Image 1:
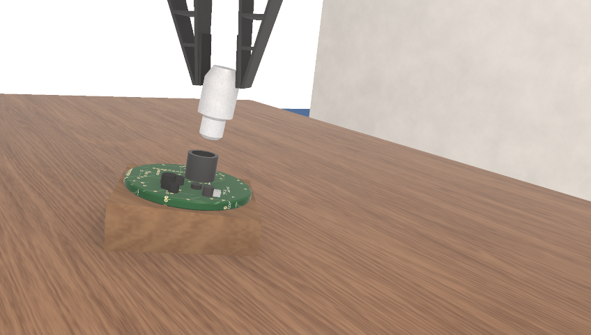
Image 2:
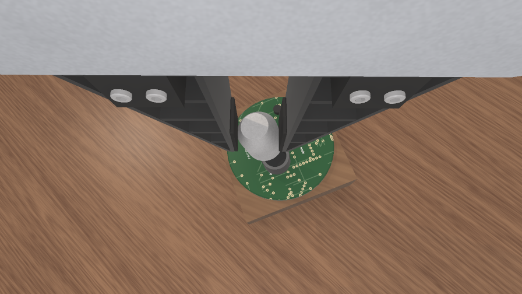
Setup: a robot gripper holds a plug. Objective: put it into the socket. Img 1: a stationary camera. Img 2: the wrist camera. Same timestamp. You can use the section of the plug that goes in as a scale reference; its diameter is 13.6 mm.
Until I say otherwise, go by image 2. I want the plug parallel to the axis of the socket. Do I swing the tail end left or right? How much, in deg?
right, 3°

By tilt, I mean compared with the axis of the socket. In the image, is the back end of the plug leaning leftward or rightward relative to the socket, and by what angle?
Leftward, 3°

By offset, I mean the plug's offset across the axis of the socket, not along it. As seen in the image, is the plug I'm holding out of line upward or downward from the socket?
upward

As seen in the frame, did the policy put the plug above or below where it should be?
Above

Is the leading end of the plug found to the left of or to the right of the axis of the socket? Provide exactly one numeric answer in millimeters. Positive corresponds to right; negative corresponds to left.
-3

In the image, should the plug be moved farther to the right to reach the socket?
Yes
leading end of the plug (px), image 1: [210, 137]
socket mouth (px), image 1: [203, 153]
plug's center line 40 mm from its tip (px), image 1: [224, 70]
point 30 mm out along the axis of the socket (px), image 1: [211, 103]
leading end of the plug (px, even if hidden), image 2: [268, 149]
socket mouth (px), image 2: [275, 155]
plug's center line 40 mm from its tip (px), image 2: [254, 127]
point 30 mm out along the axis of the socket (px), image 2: [270, 142]
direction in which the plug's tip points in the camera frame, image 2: [0.18, 0.27, 0.95]
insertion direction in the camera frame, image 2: [0.12, 0.27, 0.96]
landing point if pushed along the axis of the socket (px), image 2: [270, 154]
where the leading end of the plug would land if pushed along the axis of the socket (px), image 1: [207, 155]

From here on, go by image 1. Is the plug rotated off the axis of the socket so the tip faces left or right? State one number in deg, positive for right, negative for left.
-3

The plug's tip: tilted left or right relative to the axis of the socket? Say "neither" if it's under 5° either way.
neither
